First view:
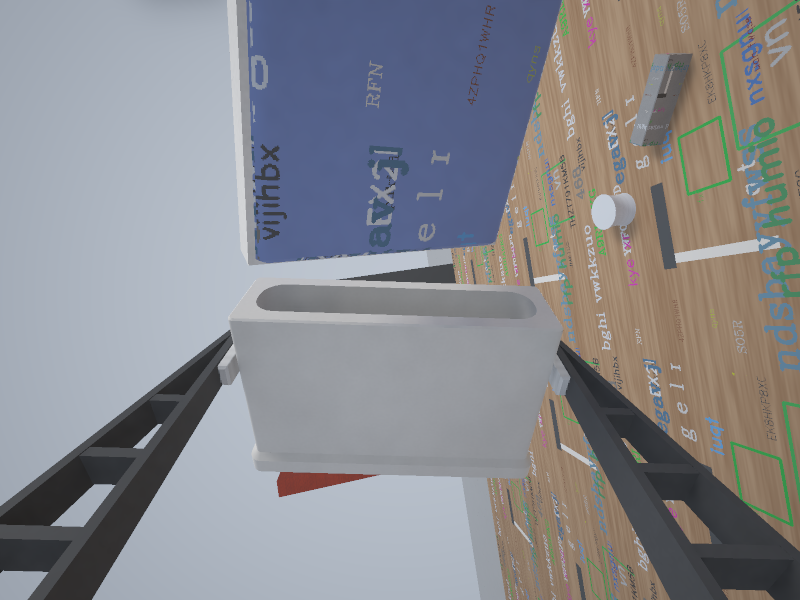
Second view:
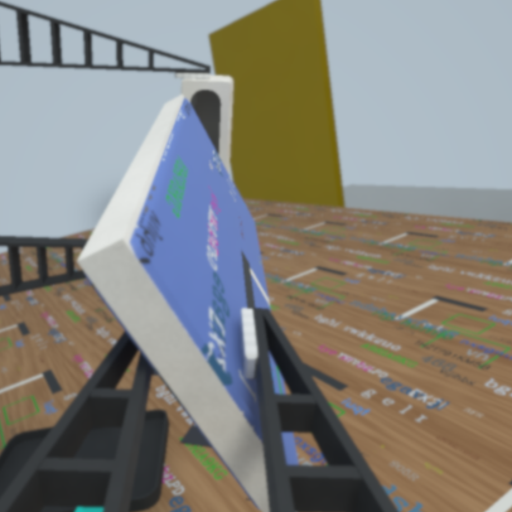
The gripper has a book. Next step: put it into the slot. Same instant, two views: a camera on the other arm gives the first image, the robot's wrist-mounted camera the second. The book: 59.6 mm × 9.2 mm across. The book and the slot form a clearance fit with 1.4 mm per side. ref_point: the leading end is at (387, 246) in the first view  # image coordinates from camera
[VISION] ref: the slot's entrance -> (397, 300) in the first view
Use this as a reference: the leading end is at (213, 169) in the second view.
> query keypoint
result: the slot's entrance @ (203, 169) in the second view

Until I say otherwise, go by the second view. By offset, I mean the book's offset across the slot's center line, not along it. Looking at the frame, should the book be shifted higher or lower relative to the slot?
Lower
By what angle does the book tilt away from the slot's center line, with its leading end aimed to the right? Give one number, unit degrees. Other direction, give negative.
-1
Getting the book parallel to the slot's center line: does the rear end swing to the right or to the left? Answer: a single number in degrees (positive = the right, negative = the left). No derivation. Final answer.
-1
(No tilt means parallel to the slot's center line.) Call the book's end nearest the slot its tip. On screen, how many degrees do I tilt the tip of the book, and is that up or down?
6°, down
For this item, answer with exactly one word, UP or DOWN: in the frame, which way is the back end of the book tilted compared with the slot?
DOWN
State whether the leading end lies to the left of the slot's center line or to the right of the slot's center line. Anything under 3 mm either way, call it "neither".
right
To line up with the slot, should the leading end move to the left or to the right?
left
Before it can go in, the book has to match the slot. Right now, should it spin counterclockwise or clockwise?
clockwise
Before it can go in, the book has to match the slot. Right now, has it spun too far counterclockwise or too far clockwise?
counterclockwise
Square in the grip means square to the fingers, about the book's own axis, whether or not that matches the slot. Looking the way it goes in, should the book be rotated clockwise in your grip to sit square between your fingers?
Yes
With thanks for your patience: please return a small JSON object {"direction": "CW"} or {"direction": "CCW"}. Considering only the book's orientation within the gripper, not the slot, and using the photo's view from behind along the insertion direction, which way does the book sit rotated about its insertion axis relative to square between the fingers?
{"direction": "CCW"}
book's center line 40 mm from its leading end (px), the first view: (417, 30)
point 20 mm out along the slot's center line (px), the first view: (399, 214)
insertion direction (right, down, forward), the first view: [-0.03, 0.87, 0.49]
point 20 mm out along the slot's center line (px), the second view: (201, 179)
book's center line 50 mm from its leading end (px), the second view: (211, 220)
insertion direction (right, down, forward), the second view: [0.02, -0.32, 0.95]
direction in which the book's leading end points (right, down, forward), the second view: [0.00, -0.42, 0.91]
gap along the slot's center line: 11.4 mm
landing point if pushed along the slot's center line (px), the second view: (213, 164)
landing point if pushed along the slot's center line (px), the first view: (387, 291)
